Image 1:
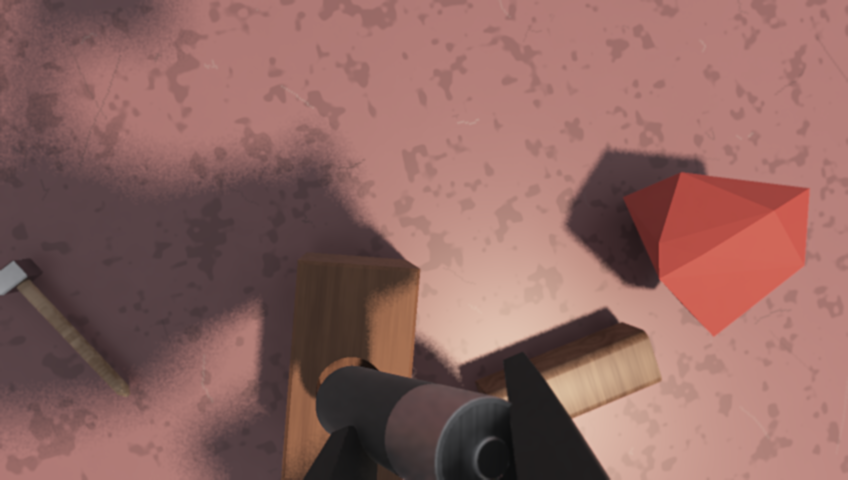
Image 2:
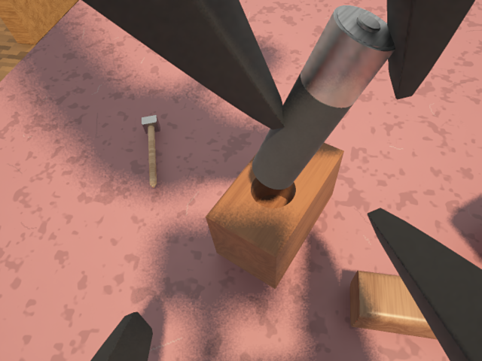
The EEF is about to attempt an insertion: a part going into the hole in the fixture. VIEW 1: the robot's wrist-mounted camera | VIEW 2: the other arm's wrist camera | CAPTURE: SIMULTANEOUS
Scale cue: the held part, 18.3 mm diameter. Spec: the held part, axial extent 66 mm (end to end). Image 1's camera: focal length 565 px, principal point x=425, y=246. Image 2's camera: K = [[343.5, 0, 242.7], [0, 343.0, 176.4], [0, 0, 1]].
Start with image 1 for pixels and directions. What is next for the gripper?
Tilt the part's back end 18.8 degrees left and 8.8 degrees away from the camera, pivoting on its leading end. Move the part 0.9 mm away from the camera. Then slide it straight in.
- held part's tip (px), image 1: x=349, y=401
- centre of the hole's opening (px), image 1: x=350, y=391
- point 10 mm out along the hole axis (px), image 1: x=351, y=403
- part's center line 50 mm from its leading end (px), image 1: x=442, y=438
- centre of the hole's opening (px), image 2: x=273, y=188
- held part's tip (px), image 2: x=273, y=170
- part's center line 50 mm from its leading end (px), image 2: x=336, y=72
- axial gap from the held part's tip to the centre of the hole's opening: 11.7 mm
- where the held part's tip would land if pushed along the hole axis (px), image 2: x=273, y=186
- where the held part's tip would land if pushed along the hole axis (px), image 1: x=349, y=388

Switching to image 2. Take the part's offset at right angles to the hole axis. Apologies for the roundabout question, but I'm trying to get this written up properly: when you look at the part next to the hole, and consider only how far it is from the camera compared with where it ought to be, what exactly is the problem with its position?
It's too far from the camera

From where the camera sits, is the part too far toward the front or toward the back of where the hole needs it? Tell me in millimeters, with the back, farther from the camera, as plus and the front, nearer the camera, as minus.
+1.0 mm
